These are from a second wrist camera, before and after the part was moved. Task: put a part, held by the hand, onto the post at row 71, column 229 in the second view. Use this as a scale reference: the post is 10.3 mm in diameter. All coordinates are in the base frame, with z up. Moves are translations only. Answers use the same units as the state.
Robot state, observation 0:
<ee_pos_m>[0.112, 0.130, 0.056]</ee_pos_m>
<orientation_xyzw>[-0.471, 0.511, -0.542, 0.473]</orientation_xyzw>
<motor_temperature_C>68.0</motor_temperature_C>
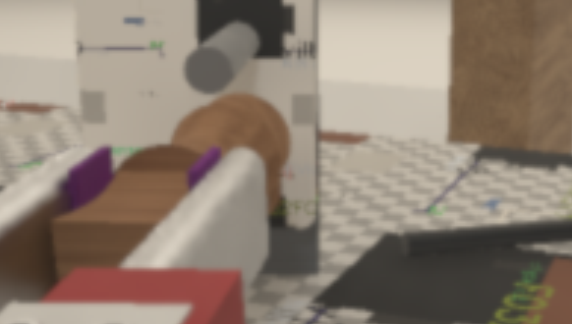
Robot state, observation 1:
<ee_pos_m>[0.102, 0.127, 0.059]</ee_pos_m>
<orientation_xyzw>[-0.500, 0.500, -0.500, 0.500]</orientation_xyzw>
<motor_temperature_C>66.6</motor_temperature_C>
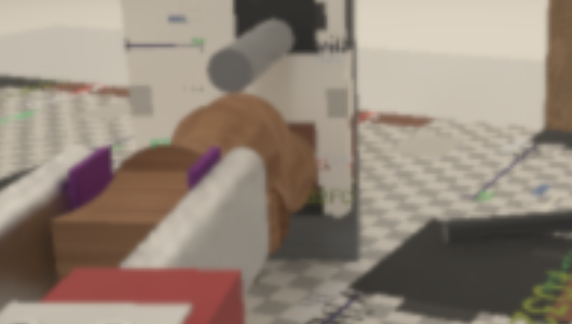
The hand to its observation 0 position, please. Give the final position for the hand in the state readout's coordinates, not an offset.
[0.112, 0.130, 0.056]
